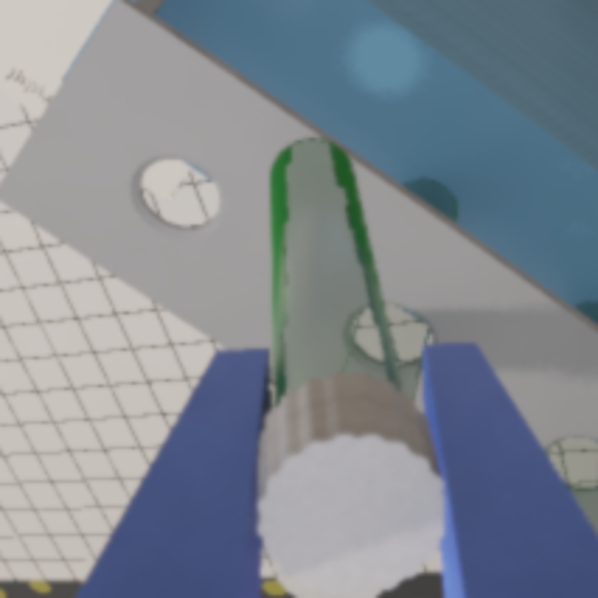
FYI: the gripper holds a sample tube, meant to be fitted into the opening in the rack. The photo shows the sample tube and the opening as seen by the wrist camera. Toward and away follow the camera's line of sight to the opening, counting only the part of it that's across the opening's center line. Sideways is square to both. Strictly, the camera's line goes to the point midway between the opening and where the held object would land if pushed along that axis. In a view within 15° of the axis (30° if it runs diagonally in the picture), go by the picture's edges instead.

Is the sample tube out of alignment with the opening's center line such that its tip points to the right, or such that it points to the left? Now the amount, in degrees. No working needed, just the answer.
left, 7°
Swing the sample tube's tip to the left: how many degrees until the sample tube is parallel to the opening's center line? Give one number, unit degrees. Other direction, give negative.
-7
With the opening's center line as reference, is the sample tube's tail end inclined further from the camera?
no
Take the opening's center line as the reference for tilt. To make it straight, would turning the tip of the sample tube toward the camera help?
Yes
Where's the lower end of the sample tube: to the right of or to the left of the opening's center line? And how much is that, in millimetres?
right, 15.1 mm
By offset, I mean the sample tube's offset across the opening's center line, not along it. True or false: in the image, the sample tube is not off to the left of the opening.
True
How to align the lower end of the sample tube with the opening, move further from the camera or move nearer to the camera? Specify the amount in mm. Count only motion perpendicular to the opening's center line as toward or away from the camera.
further, 18.7 mm
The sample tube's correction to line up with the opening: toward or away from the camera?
Away
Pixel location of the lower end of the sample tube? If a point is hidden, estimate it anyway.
(312, 177)
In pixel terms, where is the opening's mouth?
(177, 198)
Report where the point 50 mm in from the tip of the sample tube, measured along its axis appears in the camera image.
(331, 339)
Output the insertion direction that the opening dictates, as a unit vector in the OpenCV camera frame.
[0.20, -0.63, 0.75]
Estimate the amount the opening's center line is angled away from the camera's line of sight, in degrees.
39°
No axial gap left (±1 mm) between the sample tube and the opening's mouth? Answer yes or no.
no
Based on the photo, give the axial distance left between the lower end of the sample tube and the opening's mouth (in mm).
8.0 mm
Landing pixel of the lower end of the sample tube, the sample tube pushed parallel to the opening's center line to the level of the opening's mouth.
(324, 144)
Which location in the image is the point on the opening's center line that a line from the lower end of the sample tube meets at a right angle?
(160, 230)
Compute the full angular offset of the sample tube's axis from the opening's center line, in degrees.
21°
